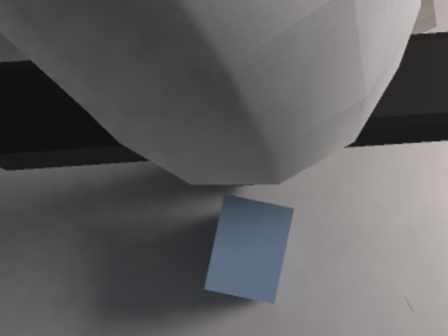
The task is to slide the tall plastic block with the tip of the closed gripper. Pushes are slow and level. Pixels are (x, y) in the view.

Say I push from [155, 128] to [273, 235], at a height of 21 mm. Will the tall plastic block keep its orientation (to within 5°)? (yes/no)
no
